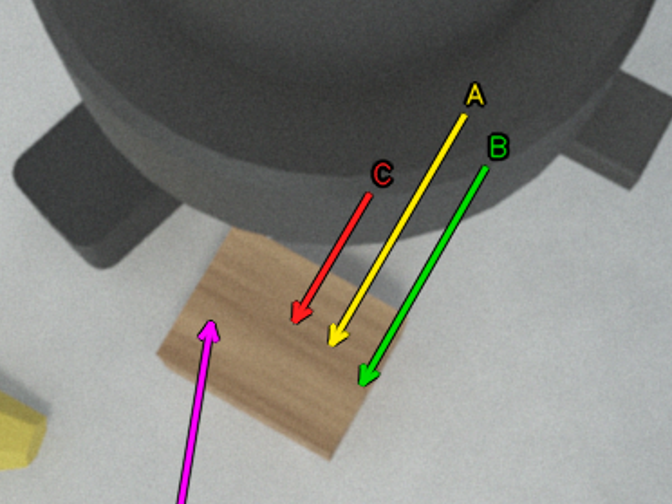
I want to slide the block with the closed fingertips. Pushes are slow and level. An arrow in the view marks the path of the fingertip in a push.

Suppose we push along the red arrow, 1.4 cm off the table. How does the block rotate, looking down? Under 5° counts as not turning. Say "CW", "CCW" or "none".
none
